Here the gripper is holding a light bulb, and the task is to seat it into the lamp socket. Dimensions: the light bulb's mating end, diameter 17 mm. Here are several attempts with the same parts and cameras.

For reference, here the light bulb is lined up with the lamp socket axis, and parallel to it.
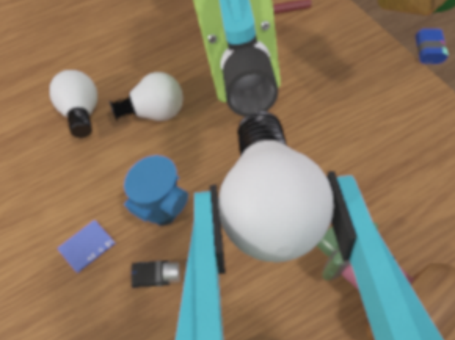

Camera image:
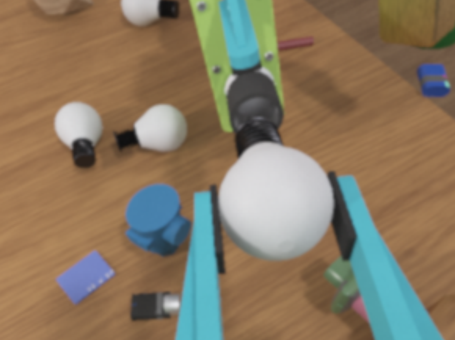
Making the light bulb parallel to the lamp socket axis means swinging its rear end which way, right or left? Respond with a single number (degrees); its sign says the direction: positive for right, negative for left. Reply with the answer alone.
-1.7
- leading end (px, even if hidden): (256, 135)

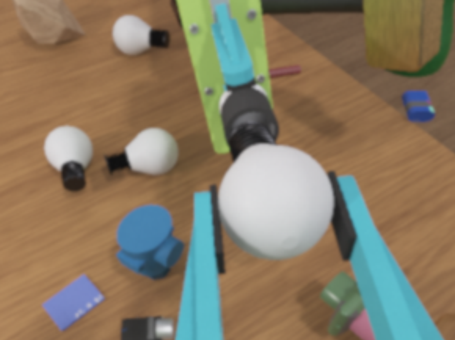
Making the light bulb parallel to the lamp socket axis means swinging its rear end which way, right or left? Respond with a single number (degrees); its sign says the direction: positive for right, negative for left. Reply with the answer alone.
-3.3
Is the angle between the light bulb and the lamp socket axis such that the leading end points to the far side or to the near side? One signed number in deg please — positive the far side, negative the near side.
-2.1
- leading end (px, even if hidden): (249, 140)

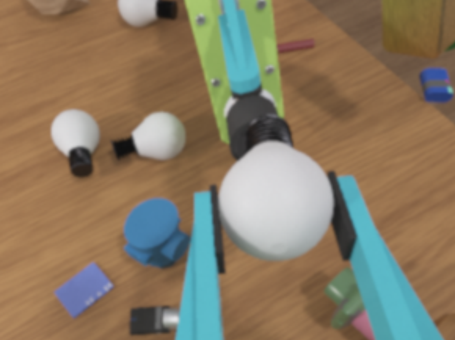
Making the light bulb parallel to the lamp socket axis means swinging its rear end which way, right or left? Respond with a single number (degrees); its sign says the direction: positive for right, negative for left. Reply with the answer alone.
5.0
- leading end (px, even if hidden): (268, 132)

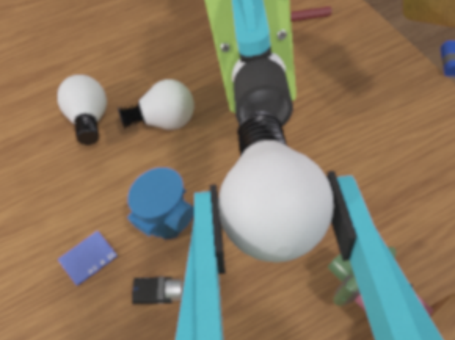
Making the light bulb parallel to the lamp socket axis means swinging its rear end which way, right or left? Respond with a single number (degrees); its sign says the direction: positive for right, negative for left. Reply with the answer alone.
-2.4
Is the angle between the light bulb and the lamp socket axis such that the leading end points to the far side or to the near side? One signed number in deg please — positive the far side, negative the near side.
-1.0
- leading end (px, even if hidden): (259, 129)

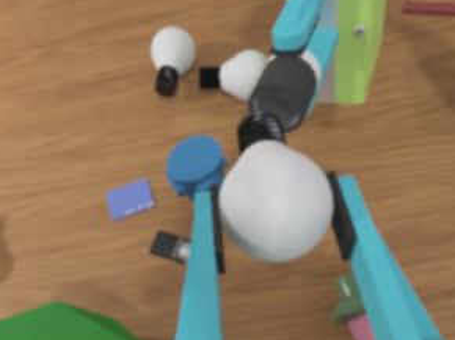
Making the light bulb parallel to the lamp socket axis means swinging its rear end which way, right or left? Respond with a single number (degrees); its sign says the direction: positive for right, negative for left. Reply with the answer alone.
-23.0
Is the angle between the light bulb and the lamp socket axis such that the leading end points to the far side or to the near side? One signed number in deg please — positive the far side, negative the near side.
11.3
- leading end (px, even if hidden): (259, 129)

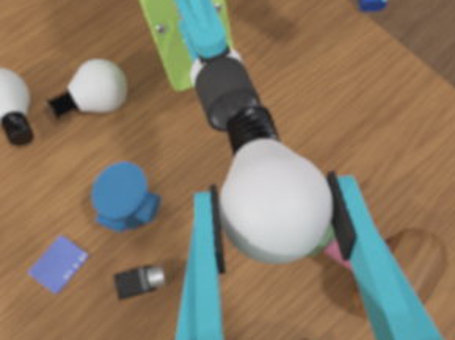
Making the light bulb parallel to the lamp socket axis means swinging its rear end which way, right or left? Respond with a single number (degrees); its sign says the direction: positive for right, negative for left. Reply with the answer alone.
5.7
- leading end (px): (248, 119)
